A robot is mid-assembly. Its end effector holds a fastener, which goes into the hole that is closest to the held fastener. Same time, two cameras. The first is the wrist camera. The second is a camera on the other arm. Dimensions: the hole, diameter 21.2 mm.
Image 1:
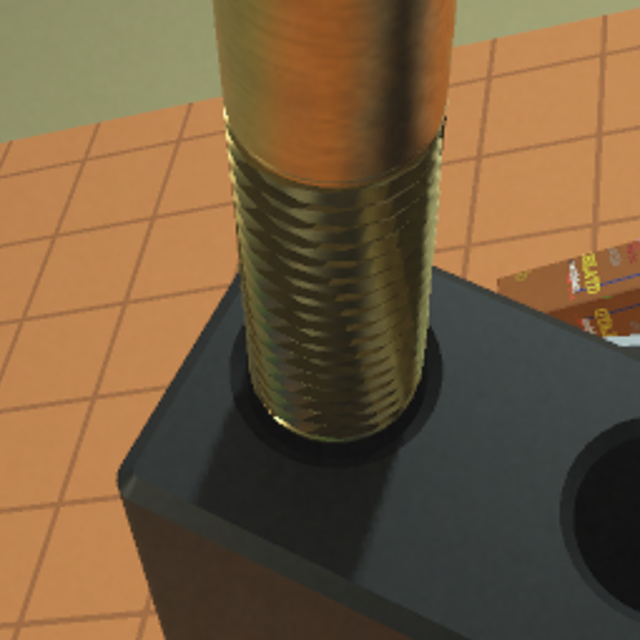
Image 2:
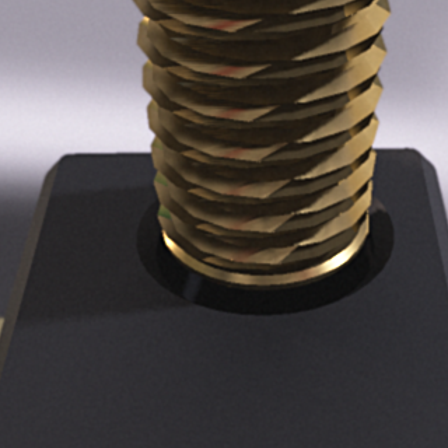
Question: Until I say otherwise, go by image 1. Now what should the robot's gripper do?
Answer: It's lined up and straight, so slide it straight in.
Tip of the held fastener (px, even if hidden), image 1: (336, 367)
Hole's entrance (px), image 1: (336, 367)
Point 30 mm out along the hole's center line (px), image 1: (335, 235)
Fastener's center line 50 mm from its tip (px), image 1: (335, 120)
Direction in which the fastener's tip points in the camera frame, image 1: [-0.01, 0.54, 0.84]
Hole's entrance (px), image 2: (264, 231)
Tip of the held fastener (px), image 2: (264, 230)
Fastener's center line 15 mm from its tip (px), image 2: (262, 72)
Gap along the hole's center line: 0.1 mm
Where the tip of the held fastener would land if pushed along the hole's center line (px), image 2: (264, 231)
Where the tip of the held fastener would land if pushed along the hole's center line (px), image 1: (336, 367)
